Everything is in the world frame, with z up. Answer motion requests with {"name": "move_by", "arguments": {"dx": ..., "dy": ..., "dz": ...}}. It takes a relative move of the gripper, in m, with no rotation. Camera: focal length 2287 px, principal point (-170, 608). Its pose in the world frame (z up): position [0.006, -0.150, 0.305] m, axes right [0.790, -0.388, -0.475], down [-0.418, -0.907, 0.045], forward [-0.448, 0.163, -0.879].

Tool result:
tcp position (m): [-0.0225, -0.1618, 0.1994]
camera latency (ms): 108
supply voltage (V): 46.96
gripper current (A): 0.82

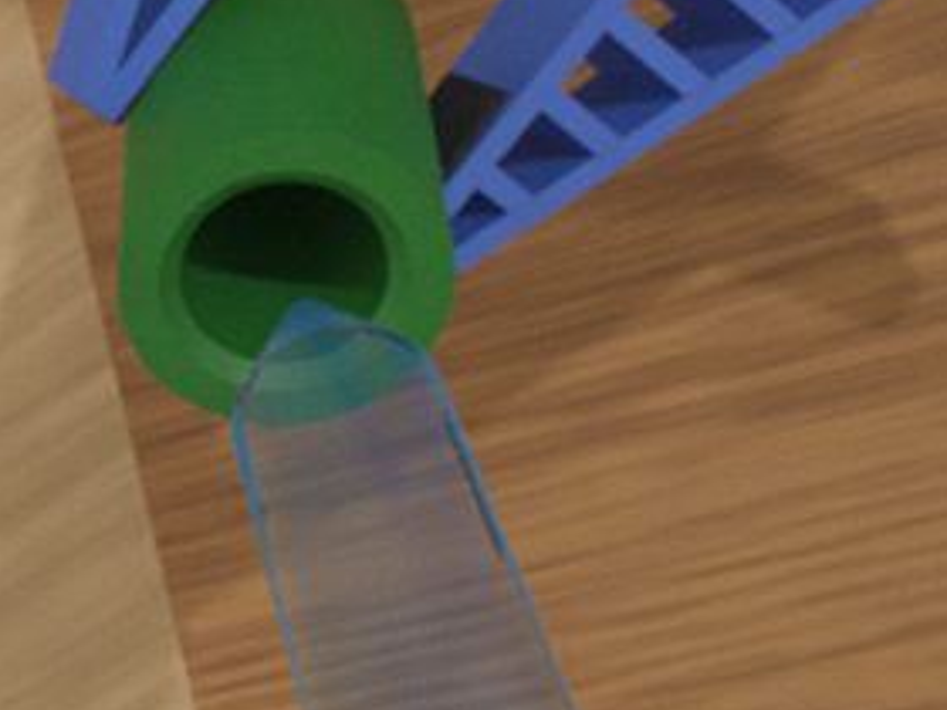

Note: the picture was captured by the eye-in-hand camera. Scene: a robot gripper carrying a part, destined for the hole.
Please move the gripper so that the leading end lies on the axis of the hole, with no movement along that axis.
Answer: {"name": "move_by", "arguments": {"dx": -0.0033, "dy": -0.0027, "dz": -0.0022}}
